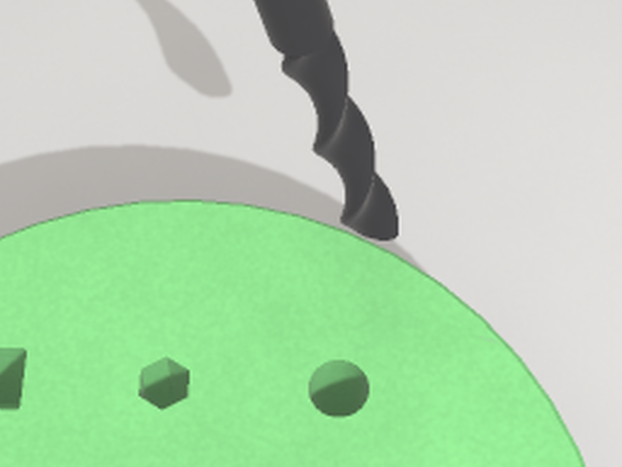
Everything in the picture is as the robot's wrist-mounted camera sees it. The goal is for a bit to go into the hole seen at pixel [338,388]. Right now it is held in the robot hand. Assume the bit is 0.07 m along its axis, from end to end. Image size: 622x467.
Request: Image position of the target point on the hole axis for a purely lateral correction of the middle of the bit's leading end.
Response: (338, 295)
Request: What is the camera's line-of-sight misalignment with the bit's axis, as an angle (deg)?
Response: 28.6°
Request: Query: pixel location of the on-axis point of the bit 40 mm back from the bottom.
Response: (298, 21)
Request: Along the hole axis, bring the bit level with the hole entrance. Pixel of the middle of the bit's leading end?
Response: (370, 324)
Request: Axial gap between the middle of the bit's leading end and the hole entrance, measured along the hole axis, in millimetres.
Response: 25 mm
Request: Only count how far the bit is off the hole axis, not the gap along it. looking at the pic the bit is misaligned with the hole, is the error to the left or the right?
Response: to the right
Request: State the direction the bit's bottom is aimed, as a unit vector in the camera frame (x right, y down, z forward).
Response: [0.20, 0.55, 0.81]
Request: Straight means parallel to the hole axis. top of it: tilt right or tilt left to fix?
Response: right
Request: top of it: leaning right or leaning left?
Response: left
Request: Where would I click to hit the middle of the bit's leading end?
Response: (372, 226)
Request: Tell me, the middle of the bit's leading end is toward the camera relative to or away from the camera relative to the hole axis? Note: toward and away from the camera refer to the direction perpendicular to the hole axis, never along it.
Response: Away
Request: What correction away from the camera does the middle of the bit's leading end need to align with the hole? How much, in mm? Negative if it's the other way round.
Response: -8
